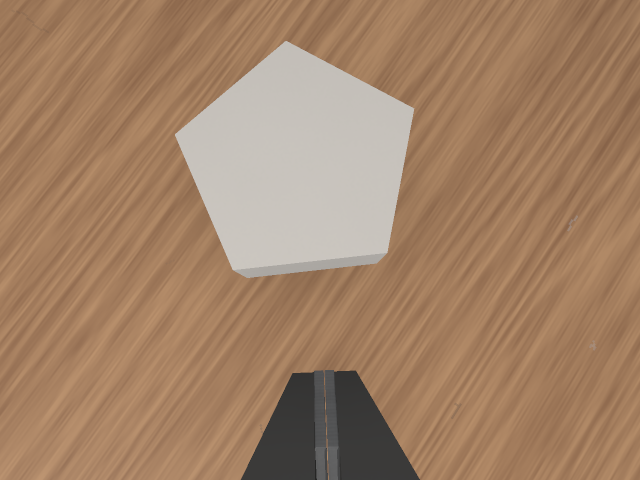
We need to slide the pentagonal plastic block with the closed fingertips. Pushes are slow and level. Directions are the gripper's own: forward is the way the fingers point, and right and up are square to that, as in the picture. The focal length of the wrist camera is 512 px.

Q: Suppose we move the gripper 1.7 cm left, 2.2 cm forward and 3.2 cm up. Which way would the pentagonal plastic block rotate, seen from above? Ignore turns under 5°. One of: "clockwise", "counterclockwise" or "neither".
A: clockwise

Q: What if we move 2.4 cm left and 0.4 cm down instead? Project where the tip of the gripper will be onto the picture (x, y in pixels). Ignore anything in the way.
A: (232, 401)

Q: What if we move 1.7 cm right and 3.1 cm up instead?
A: (394, 277)

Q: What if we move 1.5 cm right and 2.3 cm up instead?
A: (385, 308)
